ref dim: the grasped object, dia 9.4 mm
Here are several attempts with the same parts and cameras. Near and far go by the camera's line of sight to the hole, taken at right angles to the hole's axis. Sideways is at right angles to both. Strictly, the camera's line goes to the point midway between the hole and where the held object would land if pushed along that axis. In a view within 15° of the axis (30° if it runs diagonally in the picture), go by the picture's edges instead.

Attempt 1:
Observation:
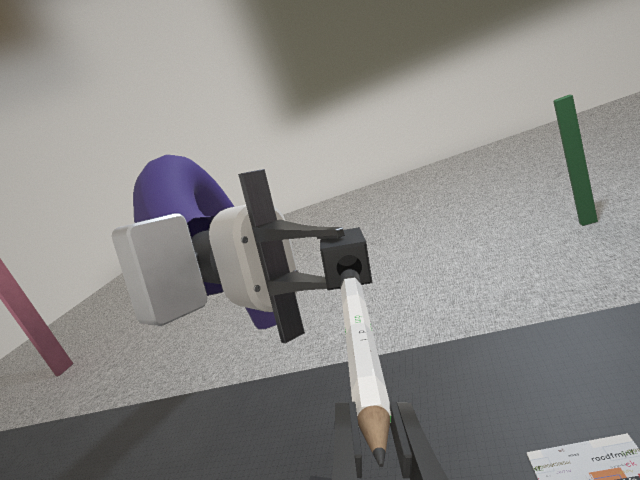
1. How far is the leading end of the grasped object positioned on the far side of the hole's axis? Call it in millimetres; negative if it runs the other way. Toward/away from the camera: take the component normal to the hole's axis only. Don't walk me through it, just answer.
1

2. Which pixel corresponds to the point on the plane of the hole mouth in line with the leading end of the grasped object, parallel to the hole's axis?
[347, 269]

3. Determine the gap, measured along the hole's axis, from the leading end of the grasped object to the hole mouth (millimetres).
14

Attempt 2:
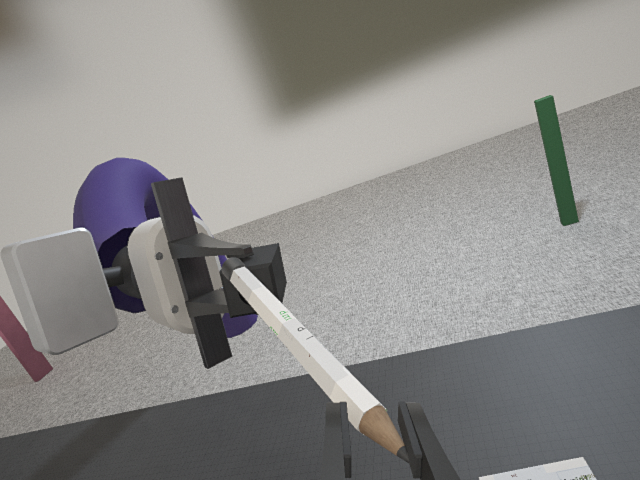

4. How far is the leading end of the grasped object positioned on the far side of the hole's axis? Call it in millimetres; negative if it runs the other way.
-7

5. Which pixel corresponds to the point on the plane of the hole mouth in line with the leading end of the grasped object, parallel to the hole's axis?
[232, 264]

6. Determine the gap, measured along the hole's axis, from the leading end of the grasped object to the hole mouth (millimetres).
3
